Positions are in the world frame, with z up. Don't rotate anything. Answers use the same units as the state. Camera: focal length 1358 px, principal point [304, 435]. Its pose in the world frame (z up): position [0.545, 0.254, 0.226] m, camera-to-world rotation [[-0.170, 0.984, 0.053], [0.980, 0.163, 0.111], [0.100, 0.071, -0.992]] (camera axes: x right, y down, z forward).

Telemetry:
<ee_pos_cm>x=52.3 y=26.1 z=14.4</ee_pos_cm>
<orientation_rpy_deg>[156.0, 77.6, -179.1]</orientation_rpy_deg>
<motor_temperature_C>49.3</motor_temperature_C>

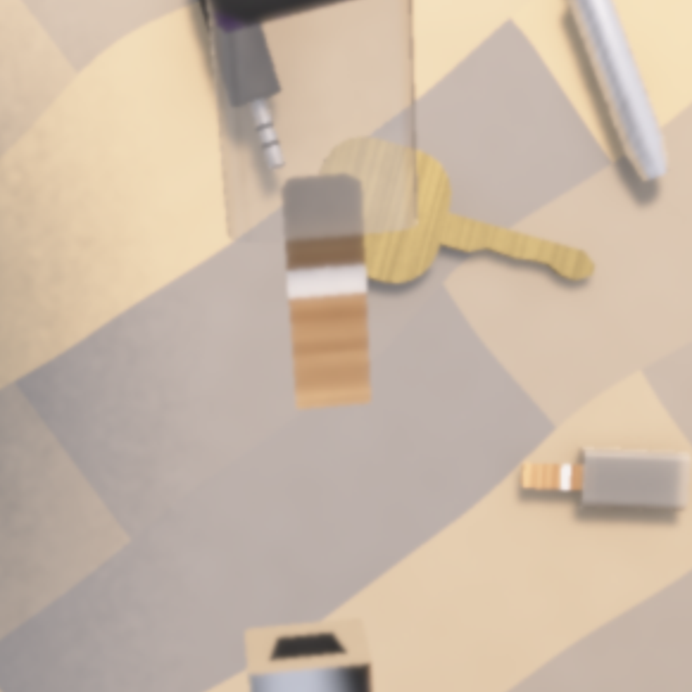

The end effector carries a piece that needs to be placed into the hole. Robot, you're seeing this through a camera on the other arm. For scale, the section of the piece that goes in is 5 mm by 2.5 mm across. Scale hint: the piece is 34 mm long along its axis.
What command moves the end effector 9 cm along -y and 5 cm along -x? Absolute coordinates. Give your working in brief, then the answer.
Now at x=52.3 y=26.1 z=14.4
Move by x=-5.0 y=-9.0 z=0.0
x: 52.3 - 5.0 = 47.3
y: 26.1 - 9.0 = 17.1
z: 14.4 + 0.0 = 14.4
Answer: x=47.3 y=17.1 z=14.4
